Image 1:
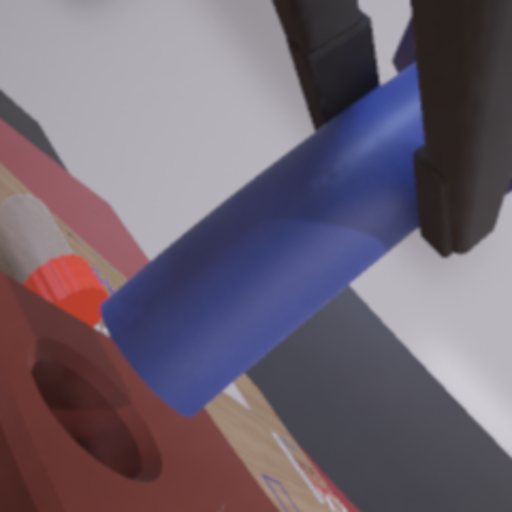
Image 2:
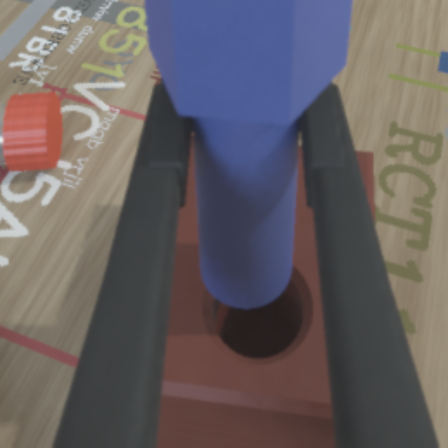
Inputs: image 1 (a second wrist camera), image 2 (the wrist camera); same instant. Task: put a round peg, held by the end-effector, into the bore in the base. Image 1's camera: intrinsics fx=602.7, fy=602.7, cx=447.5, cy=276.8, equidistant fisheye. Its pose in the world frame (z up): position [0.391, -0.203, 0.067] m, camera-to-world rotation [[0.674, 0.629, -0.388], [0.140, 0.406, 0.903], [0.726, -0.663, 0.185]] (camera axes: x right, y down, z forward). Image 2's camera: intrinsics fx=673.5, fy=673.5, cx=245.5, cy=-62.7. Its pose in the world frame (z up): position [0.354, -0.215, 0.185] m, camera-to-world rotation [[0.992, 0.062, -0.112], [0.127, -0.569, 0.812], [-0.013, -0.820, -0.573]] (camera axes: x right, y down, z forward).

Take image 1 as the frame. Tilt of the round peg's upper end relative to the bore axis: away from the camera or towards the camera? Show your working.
If it were straight, the round peg would be seen about 74° from end-on
It's seen about 78° from end-on
Its upper end leans 78 - 74 = 4° away from the camera, so its lower end points towards the camera
So: Away

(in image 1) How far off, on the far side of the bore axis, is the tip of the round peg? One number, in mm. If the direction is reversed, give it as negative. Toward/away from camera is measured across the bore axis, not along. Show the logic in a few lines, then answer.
Image 1: lower end at (147, 359), bore at (97, 408)
Image 2: lower end at (245, 263), bore at (257, 304)
Let g be the gap along the axis, d the offset away from image 1's camera, and s the offset downward in image 1
s ≈ 0.1 mm
In image 1 it looks 9.8 mm out along the axis: 0.92 g + 0.38 d = 9.8
In image 2 it looks 7.8 mm out along the axis: 0.45 g + 0.78 d + 0.45 s = 7.8
Solving: g = 8.6 mm, d = 5.0 mm
So: +5.0

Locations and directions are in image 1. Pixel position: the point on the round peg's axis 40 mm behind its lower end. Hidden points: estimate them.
(369, 178)

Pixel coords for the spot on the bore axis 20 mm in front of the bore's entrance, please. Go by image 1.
(202, 306)

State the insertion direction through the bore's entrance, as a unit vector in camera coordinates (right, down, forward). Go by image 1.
[-0.73, 0.66, -0.19]

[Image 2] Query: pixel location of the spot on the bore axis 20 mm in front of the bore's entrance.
(257, 253)

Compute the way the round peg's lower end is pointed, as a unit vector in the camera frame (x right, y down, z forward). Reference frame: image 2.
[0.00, 0.86, 0.51]

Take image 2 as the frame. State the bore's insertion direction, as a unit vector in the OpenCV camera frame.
[0.01, 0.82, 0.57]

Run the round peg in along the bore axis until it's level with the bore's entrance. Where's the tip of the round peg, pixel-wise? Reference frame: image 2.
(246, 284)

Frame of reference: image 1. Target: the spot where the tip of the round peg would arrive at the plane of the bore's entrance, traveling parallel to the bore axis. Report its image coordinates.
(107, 399)

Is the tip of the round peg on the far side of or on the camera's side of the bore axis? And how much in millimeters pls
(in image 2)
Far side, 4.6 mm

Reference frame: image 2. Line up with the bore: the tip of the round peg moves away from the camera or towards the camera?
Towards

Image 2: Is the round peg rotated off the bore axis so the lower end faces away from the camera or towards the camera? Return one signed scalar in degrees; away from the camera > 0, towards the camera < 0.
-4

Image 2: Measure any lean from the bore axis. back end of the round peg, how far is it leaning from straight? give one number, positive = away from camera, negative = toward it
+4°
